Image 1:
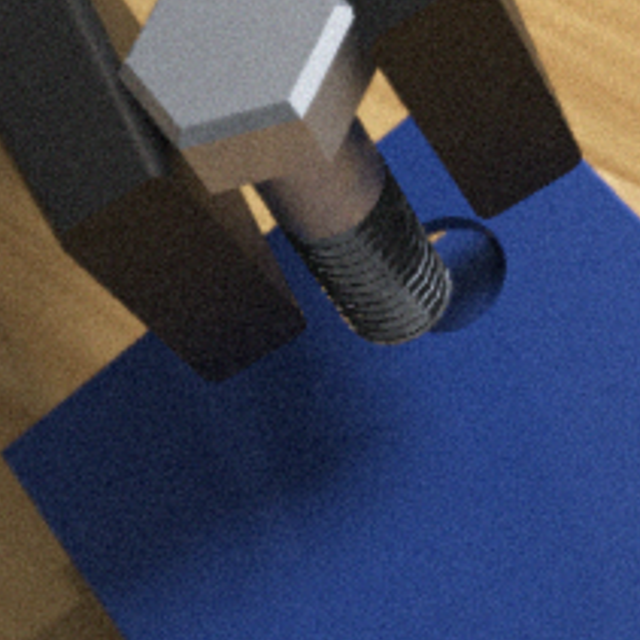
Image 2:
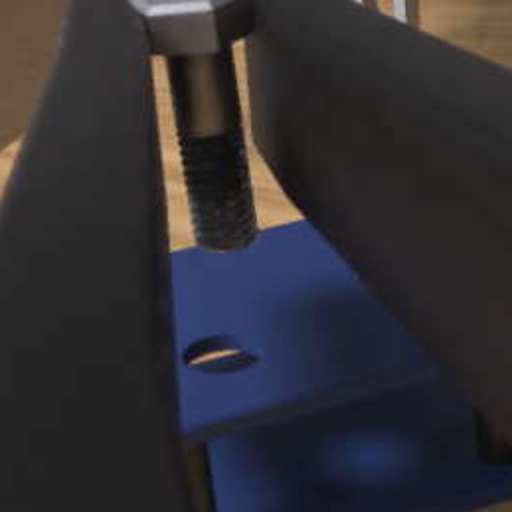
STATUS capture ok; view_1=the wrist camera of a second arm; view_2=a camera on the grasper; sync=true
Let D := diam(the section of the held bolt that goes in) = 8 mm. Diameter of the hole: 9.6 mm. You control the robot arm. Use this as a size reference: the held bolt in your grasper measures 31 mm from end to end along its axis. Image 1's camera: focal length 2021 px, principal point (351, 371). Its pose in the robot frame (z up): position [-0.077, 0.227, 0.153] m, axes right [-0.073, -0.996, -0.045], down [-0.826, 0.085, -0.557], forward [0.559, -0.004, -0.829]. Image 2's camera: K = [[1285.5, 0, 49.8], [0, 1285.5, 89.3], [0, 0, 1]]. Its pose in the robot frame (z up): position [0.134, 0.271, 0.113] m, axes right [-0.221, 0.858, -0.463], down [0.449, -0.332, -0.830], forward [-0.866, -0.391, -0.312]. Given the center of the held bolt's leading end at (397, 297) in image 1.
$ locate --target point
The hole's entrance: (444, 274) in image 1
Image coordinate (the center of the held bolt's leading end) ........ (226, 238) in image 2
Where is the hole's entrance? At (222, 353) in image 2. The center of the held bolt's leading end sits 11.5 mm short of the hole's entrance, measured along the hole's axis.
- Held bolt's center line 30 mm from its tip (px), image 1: (239, 48)
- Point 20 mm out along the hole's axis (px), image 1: (362, 148)
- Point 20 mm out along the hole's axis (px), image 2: (200, 194)
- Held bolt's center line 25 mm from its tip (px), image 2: (196, 42)
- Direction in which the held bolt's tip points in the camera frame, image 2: [0.18, 0.93, 0.33]
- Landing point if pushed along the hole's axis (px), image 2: (238, 325)
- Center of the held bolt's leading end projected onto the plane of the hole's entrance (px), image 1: (443, 360)

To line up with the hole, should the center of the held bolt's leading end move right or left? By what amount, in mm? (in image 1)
0 mm

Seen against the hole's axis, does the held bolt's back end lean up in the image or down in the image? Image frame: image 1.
Up

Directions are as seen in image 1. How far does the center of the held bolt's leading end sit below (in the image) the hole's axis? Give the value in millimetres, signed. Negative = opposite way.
+7

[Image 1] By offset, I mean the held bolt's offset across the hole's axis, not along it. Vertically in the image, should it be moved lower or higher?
Higher

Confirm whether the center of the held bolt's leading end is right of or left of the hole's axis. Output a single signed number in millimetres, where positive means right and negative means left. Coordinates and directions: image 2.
+2

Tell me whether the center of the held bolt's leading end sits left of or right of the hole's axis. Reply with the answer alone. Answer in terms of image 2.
Right

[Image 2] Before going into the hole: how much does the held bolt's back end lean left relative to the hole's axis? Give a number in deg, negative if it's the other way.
+1

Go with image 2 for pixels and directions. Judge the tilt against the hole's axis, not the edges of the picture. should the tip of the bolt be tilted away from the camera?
no

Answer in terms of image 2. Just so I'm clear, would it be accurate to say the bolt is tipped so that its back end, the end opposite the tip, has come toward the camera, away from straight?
Yes
